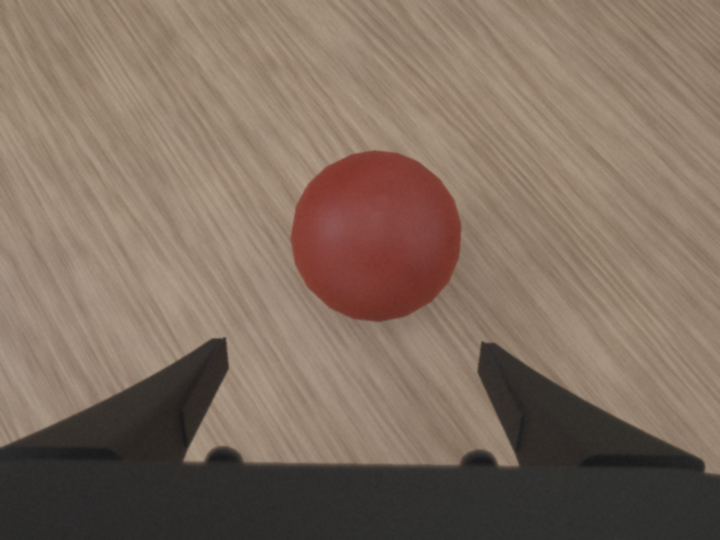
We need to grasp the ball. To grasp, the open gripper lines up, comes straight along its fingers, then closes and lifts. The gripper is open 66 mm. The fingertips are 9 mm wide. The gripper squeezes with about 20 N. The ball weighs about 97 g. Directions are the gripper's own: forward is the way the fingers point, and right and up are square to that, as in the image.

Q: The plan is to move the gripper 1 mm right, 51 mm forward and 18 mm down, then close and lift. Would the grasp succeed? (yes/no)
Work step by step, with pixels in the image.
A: Open fingertips: [271, 324] and [440, 327]
Their height above the table: 30 mm
Way in: clear.
The fingers overlap it by 4 mm from their tips.
They only catch its edge, so the first finger pushes it aside.
Answer: no

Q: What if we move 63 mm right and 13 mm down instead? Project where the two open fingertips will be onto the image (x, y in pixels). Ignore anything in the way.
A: [460, 398] and [698, 401]
